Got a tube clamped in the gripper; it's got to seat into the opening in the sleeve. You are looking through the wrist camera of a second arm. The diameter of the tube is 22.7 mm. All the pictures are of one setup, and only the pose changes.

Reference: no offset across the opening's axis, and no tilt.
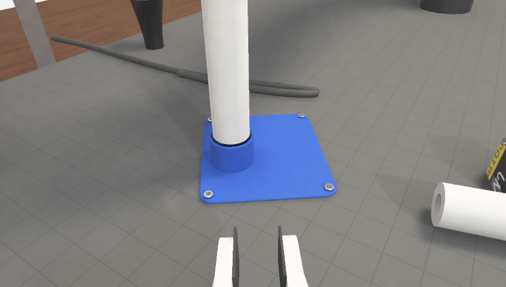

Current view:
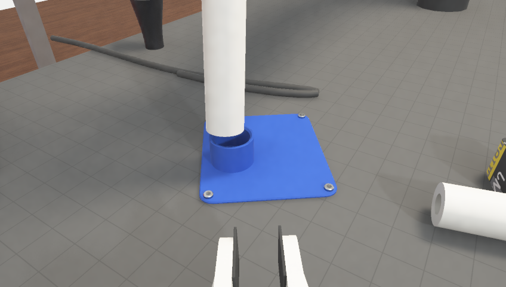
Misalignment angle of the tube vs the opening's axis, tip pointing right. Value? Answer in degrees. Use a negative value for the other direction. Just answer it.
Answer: -2.8

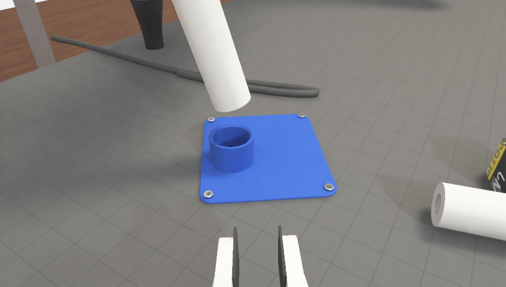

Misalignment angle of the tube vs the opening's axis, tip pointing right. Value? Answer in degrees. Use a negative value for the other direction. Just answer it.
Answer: 15.6

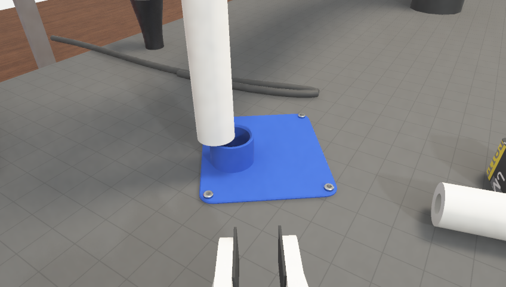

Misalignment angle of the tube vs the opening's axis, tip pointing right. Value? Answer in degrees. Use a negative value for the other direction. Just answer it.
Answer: 0.3

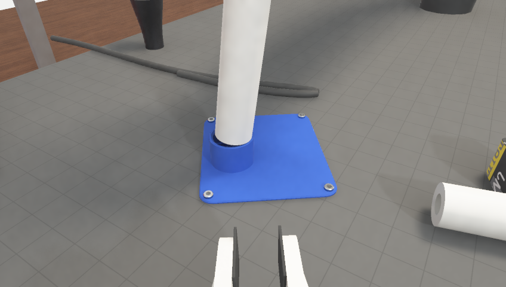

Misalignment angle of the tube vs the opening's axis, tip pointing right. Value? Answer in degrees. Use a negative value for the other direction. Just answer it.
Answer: -7.1

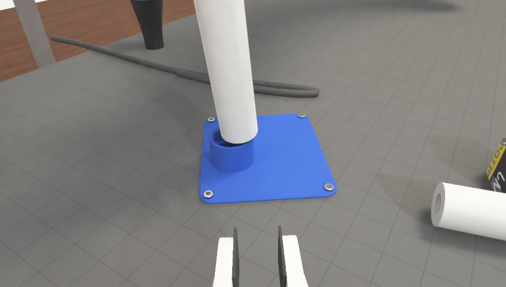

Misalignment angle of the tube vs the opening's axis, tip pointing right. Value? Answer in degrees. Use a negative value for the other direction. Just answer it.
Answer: 5.3

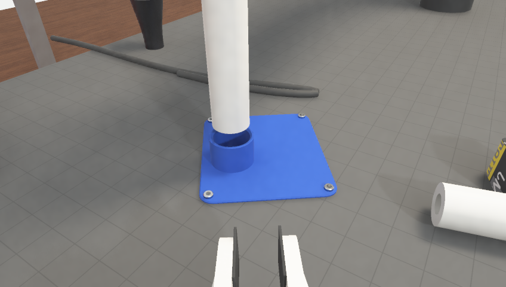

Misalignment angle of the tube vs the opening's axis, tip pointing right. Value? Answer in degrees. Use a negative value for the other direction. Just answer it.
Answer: 0.0

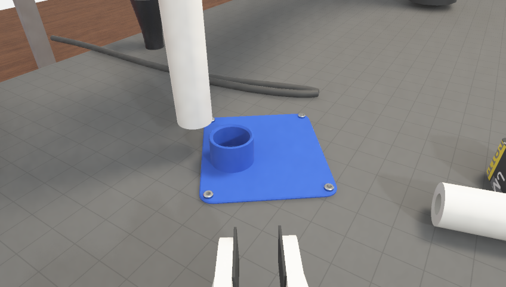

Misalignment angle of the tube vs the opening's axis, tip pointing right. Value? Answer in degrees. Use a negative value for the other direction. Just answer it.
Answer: 0.1
